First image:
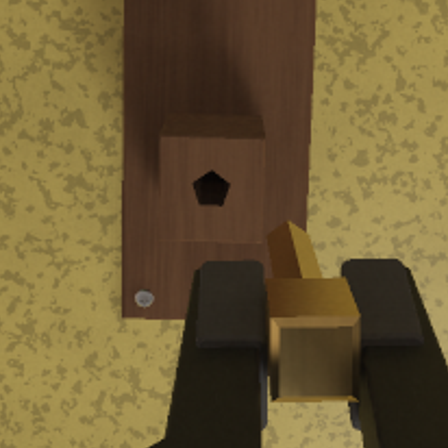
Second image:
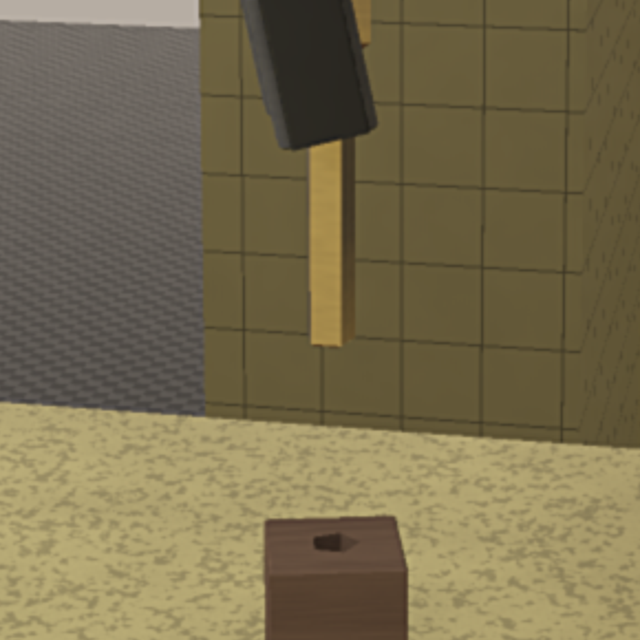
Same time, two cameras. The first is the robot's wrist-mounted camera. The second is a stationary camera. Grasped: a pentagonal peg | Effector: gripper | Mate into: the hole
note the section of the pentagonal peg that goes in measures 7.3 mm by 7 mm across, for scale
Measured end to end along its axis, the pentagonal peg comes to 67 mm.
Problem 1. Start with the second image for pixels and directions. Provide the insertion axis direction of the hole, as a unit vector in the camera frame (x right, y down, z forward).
[0.00, 0.98, 0.20]
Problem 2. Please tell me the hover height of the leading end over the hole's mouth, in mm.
38.5 mm
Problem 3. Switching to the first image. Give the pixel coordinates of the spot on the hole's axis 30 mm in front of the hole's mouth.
(208, 220)
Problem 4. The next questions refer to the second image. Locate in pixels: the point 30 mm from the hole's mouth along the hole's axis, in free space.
(333, 363)
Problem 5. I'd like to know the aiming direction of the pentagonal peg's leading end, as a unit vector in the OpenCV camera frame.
[0.00, 0.98, 0.21]
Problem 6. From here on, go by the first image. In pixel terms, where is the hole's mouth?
(211, 189)
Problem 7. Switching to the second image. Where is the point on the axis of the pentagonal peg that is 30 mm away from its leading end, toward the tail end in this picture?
(329, 147)
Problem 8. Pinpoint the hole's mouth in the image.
(334, 542)
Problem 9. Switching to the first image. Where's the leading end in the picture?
(287, 241)
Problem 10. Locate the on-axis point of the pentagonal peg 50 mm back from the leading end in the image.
(306, 323)
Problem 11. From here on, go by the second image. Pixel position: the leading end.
(329, 340)
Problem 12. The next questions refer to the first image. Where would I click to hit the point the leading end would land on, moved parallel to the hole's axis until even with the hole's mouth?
(279, 199)
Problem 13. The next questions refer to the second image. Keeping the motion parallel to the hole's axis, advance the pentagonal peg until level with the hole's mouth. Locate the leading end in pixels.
(330, 579)
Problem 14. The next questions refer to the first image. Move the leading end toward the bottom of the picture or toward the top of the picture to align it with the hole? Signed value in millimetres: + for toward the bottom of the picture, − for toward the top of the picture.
-2.0
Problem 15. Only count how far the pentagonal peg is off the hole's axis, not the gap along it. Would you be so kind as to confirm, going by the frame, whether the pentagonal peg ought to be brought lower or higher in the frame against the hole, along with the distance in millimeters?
Higher, 2.0 mm
